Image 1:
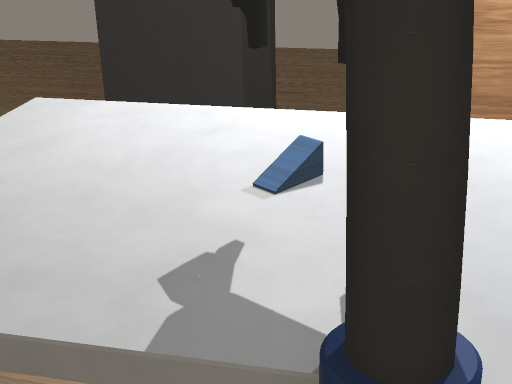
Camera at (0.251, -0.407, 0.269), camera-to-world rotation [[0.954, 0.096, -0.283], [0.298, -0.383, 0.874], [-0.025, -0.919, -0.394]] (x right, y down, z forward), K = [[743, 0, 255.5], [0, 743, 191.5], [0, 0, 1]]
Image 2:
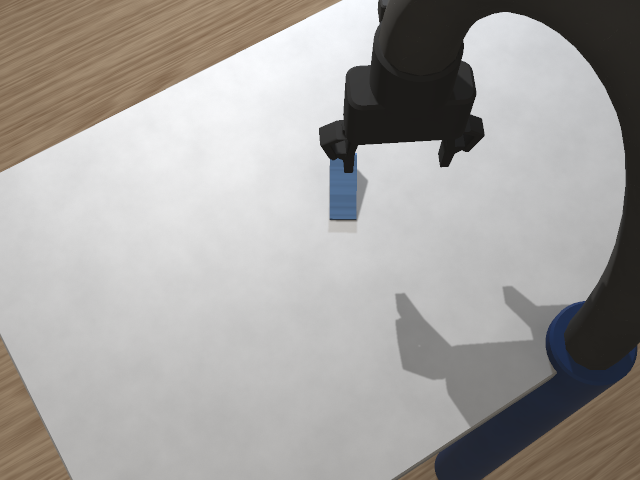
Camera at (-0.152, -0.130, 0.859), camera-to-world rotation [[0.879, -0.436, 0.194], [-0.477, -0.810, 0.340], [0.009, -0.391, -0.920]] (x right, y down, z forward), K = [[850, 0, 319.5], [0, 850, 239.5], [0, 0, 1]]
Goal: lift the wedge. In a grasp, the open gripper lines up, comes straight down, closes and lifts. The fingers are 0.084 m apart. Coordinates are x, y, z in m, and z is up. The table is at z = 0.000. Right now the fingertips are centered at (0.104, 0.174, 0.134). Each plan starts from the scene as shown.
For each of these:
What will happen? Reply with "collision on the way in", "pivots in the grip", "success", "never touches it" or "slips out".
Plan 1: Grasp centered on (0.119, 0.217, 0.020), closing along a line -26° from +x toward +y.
collision on the way in
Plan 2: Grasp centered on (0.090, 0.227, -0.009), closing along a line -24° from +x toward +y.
collision on the way in
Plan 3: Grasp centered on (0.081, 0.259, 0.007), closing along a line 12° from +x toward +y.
slips out
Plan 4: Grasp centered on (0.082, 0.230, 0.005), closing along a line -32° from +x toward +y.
success
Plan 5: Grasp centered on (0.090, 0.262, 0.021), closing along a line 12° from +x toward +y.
slips out
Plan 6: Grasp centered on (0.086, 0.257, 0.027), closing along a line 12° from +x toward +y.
slips out
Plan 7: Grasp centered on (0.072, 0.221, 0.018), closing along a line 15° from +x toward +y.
slips out
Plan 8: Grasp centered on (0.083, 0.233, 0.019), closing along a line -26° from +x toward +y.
success
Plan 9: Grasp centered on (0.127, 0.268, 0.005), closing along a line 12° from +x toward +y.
collision on the way in
